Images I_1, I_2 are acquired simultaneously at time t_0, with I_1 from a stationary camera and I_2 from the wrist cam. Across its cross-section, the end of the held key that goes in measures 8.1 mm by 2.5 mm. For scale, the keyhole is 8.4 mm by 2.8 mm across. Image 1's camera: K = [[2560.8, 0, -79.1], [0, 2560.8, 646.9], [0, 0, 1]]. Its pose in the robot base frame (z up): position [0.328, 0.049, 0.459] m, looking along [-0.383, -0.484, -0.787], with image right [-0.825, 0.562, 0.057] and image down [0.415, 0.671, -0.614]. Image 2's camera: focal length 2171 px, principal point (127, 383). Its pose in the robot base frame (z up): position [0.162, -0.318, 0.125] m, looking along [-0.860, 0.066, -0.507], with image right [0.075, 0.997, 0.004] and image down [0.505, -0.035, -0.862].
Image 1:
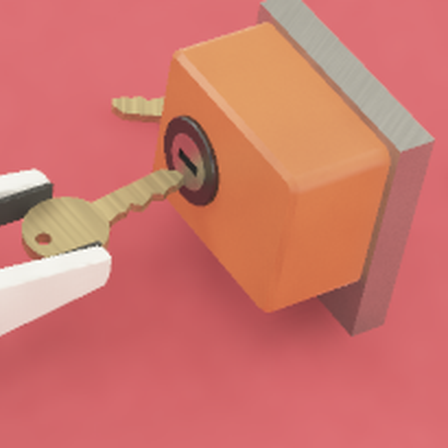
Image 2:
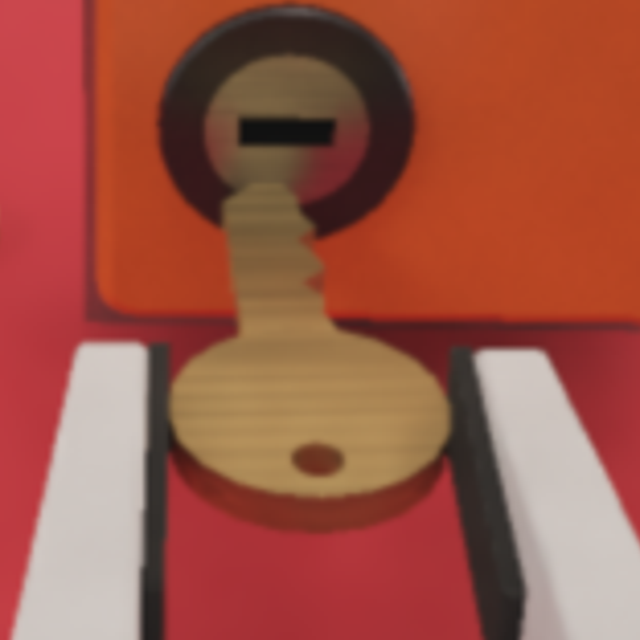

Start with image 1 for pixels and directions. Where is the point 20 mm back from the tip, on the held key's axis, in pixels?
(112, 210)
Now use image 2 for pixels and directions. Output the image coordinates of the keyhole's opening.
(286, 131)
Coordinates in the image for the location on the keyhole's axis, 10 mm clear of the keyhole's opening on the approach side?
(291, 180)
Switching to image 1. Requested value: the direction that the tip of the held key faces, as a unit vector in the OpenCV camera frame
[0.85, -0.45, 0.28]
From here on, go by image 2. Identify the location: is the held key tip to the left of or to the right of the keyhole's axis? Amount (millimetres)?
2 mm left
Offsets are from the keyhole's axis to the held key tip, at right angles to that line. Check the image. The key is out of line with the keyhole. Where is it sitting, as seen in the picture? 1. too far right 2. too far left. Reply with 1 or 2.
2
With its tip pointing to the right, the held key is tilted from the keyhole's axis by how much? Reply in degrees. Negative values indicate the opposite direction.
-3
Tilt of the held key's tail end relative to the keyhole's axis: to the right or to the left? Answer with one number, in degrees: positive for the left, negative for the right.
-3
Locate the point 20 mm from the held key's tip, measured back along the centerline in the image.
(290, 324)
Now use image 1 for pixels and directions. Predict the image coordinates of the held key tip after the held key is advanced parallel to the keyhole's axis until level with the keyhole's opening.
(181, 177)
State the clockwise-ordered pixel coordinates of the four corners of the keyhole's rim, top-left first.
(179, 147), (198, 168), (196, 177), (178, 156)
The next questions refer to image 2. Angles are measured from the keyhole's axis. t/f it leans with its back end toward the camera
false
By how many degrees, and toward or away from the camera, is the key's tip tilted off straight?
6 degrees, toward the camera.
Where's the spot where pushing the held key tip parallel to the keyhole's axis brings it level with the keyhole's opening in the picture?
(267, 193)
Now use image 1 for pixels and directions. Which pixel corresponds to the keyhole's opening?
(188, 162)
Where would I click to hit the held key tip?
(180, 177)
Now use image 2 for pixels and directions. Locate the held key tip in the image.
(267, 195)
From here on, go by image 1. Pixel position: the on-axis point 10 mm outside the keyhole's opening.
(152, 174)
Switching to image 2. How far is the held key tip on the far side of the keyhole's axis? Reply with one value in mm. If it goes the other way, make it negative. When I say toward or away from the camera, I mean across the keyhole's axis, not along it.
6
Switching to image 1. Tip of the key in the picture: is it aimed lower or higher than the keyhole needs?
higher
